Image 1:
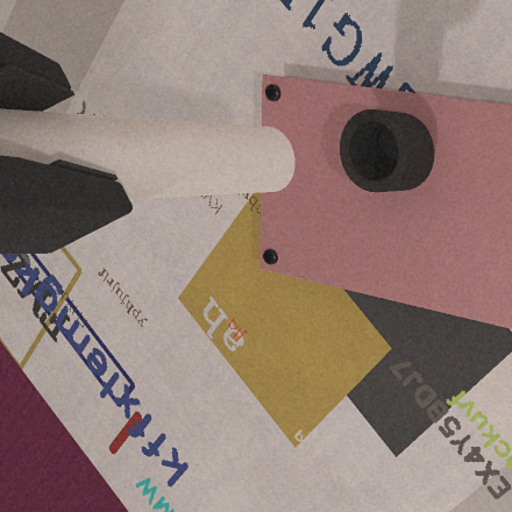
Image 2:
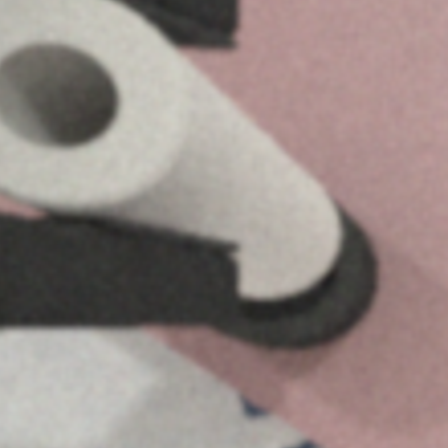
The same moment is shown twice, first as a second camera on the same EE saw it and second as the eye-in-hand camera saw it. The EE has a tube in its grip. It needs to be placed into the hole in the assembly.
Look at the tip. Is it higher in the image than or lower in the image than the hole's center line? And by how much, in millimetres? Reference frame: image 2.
0.2 mm lower

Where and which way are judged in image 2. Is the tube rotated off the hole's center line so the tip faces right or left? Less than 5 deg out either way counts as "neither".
neither

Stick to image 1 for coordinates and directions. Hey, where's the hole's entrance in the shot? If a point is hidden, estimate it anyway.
(371, 151)

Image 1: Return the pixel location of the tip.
(269, 159)

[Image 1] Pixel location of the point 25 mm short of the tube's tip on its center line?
(182, 158)

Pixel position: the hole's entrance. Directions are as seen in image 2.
(265, 258)

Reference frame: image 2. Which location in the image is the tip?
(260, 228)

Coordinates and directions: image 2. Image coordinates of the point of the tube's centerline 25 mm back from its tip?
(209, 195)

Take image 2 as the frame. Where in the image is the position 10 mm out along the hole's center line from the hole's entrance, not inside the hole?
(250, 249)

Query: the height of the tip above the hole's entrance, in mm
35.4

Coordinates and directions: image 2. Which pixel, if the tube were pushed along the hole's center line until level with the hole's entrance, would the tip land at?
(312, 261)

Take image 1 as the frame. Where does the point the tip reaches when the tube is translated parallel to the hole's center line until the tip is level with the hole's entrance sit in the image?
(358, 160)

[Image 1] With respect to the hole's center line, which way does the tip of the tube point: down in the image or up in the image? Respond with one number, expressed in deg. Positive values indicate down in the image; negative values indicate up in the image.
0
